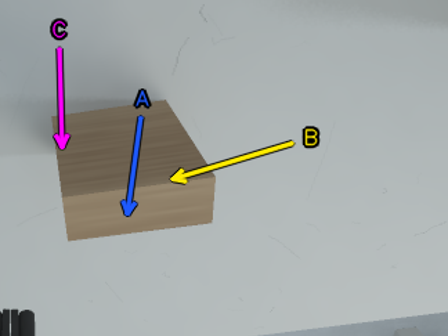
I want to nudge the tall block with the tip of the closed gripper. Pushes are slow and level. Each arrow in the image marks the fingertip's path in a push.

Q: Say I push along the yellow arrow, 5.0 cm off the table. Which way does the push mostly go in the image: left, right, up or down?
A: left

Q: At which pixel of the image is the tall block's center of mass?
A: (121, 163)

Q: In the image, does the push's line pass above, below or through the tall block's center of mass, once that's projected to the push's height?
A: Below it

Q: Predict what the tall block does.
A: It slides, and turns clockwise by about 10° (seen from above).
